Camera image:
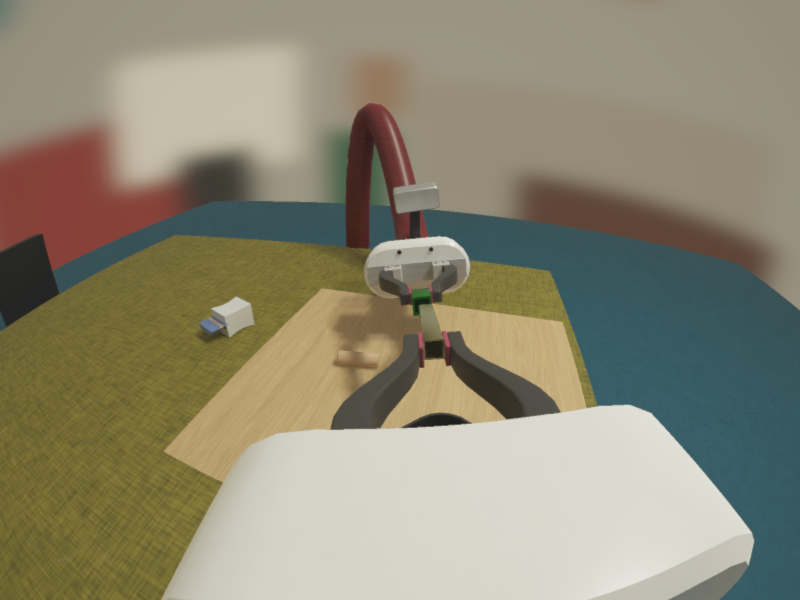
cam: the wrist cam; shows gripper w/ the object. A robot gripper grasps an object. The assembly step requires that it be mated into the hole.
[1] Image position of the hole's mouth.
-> (422, 306)
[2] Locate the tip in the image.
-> (425, 311)
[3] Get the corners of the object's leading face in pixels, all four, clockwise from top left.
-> (418, 304), (432, 304), (432, 317), (419, 318)
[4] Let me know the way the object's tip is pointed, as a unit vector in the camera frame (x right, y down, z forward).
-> [0.04, -0.16, 0.99]
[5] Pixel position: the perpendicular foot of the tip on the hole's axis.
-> (422, 311)
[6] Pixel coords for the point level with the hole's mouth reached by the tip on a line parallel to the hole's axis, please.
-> (424, 305)
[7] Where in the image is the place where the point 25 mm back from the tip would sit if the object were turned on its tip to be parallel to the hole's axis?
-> (427, 323)
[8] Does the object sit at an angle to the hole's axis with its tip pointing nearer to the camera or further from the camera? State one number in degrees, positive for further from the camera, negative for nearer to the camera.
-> 7
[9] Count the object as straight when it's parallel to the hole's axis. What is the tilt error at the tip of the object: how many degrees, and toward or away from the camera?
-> 7° away from the camera
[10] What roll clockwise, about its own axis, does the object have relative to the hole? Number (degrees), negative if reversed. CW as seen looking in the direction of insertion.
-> 2
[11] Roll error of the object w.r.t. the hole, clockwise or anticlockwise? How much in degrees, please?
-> 2° clockwise
